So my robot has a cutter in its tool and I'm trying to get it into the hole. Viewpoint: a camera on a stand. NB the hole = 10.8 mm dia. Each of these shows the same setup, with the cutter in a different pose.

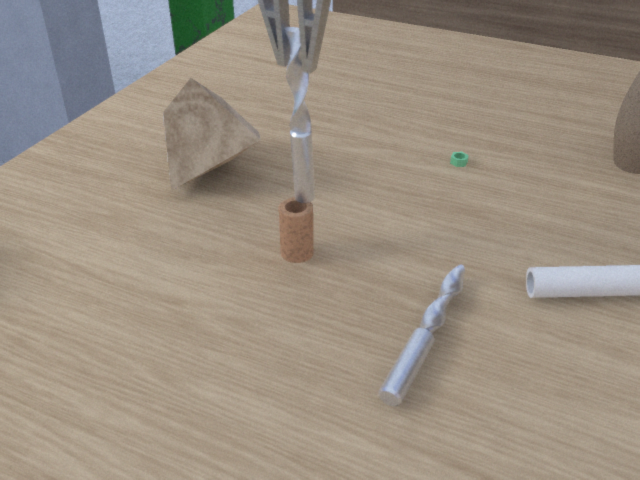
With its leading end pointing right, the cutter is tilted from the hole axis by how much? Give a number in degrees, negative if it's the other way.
2

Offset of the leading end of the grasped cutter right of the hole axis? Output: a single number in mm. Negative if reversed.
4.6

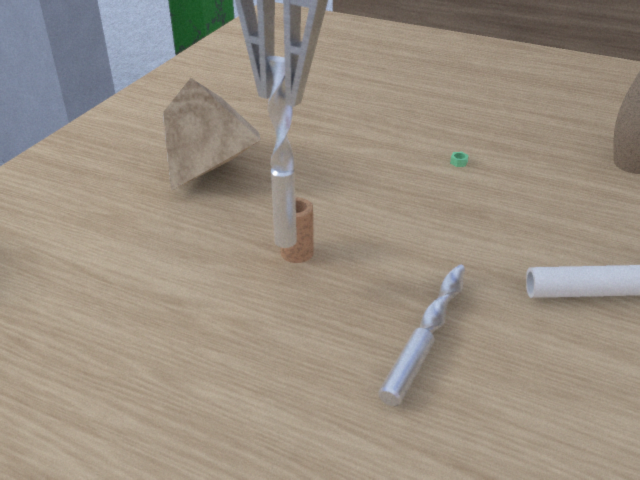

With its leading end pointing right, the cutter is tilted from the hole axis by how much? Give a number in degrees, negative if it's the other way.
0

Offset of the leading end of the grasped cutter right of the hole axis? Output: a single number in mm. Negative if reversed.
-5.4

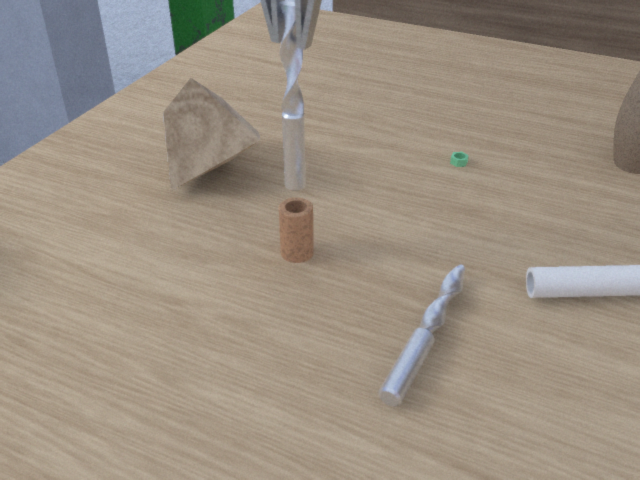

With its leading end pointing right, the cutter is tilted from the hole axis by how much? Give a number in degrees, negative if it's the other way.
0

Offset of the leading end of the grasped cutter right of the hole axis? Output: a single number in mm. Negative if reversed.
0.0

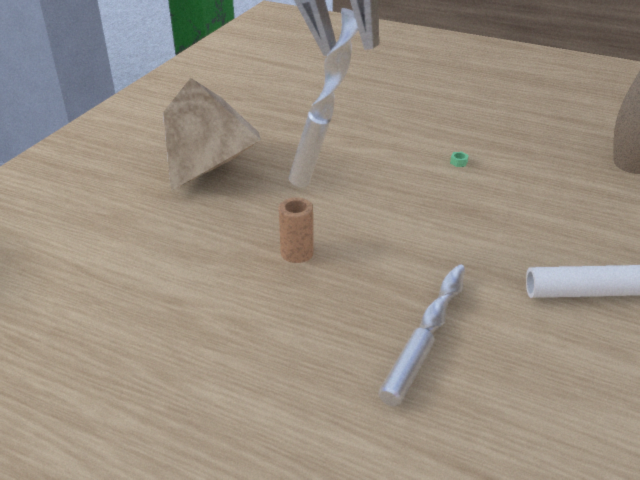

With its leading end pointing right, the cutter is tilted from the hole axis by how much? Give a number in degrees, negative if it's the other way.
-14

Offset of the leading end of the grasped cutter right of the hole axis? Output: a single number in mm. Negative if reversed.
1.7

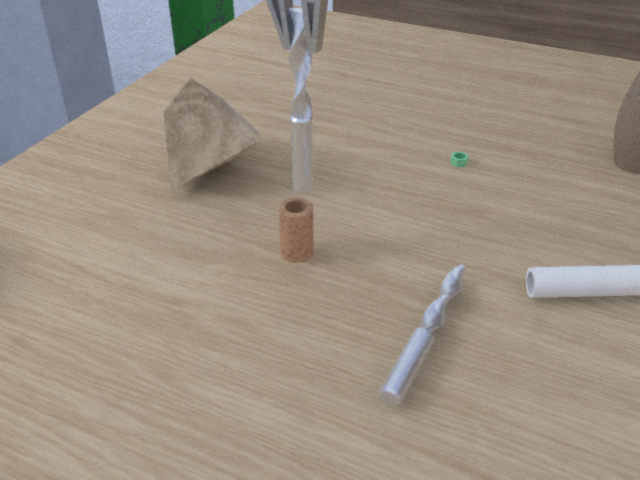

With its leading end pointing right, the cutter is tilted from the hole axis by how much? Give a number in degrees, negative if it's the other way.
0

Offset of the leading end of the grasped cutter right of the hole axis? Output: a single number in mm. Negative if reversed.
3.7

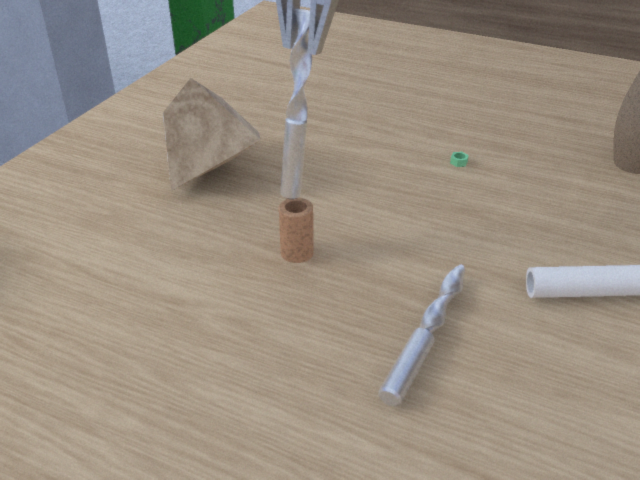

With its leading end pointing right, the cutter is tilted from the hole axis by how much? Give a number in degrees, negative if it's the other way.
-6

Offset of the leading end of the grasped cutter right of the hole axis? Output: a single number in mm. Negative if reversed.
-2.5

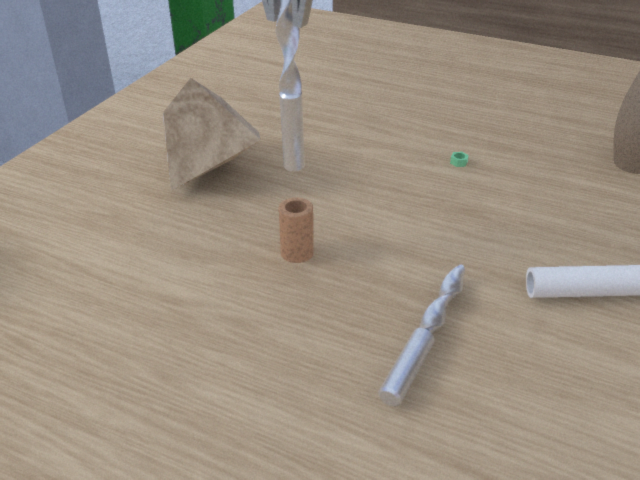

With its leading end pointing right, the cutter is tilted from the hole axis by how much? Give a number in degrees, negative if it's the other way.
1

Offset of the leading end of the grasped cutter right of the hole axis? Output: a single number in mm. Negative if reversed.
-0.2

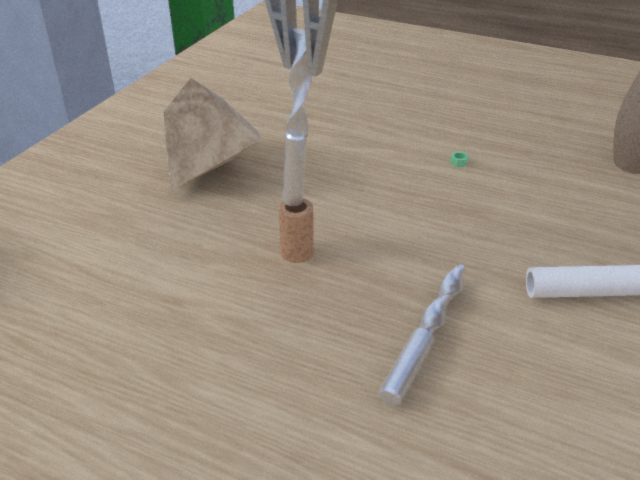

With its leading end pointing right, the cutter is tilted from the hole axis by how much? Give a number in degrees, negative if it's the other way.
-4

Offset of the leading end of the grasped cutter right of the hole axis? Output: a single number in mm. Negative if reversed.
-1.6
